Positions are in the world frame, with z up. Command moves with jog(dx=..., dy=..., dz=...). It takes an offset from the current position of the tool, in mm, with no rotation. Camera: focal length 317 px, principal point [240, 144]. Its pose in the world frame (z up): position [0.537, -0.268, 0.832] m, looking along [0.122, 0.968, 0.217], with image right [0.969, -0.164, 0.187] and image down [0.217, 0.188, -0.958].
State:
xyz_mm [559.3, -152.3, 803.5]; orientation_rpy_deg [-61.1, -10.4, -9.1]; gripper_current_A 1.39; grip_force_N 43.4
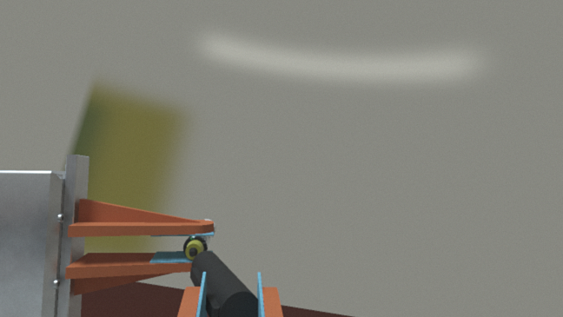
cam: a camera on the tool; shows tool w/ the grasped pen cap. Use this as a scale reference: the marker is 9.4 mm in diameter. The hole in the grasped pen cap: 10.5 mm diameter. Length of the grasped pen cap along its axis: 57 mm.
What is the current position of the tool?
[559.3, -152.3, 803.5]

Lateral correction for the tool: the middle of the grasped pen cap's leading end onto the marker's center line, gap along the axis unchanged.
jog(dx=-8.4, dy=1.1, dz=0.6)
